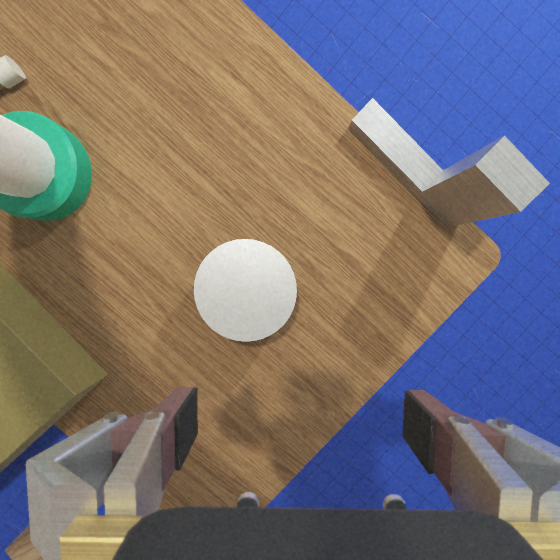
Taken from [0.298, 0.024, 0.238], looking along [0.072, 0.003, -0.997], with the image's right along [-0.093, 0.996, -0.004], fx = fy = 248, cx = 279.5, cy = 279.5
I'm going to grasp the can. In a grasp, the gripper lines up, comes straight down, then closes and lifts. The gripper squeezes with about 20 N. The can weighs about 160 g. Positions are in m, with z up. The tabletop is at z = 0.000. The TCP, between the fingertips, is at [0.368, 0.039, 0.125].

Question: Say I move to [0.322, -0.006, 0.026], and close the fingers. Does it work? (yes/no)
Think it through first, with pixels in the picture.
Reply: Open fingertips: [187, 285] and [300, 287]
Their height above the table: 0.026 m
Way in: clear.
The fingers overlap it by 0.009 m from their tips.
Width at the pads: 0.084 m
Once gripped, the pads press on it head-on.
Weight: about 160 g
Center of mass: [248, 288], 0.003 m horizontally from the middle of where it's gripped
The pads can hold that.
Answer: yes

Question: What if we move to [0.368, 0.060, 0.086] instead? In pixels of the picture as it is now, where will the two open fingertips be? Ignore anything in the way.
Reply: [251, 376] and [405, 378]

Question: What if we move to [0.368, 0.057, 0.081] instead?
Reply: [247, 372] and [396, 374]

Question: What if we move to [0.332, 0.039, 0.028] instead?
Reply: [238, 302] and [352, 304]

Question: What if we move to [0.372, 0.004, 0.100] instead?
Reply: [151, 385] and [319, 387]

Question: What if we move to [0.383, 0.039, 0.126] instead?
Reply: [195, 441] and [399, 444]

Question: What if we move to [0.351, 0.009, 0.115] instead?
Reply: [147, 362] and [338, 364]

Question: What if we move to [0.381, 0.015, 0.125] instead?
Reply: [145, 432] and [348, 435]

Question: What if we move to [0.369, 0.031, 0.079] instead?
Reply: [208, 369] and [355, 370]
